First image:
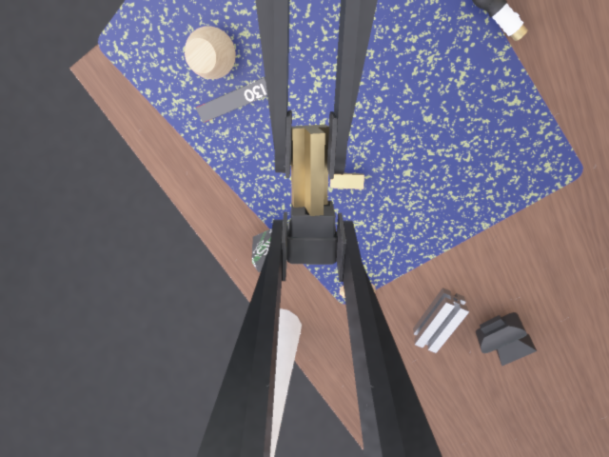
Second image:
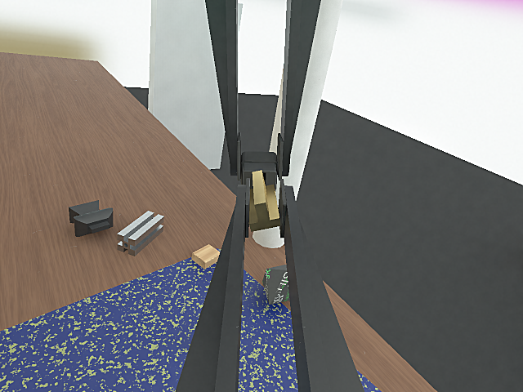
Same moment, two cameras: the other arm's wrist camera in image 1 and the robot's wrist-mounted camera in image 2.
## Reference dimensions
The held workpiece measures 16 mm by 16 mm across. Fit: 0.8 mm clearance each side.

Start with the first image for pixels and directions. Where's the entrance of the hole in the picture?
(312, 207)
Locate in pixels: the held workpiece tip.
(312, 208)
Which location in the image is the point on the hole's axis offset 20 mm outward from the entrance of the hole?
(313, 165)
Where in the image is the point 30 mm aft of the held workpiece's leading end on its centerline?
(312, 143)
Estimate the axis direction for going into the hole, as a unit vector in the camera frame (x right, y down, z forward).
[-0.02, 0.91, 0.42]
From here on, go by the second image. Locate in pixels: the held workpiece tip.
(259, 182)
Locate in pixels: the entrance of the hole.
(259, 185)
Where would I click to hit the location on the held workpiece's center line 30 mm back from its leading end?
(262, 210)
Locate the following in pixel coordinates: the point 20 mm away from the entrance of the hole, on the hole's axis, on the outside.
(260, 204)
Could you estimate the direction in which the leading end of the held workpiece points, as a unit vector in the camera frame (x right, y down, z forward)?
[-0.05, -0.51, 0.86]
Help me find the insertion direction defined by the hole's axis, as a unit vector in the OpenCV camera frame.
[-0.03, -0.54, 0.84]
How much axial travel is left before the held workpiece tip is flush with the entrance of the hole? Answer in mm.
0 mm
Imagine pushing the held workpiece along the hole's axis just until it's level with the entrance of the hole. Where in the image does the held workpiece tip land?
(259, 182)
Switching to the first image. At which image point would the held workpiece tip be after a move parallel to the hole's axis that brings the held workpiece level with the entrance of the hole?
(312, 209)
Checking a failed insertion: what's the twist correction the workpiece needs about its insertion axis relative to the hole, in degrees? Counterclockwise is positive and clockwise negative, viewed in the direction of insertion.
-13°
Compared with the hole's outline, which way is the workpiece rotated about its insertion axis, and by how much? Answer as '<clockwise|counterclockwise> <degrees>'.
counterclockwise 13
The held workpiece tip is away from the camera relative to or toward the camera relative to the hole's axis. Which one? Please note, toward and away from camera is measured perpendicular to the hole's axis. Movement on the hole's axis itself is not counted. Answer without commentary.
toward
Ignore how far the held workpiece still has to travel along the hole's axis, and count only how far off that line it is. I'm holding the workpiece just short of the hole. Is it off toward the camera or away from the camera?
It's off toward the camera.
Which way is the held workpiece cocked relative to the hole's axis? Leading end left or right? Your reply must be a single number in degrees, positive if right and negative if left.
+1
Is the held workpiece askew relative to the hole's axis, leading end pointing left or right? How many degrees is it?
right, 1°
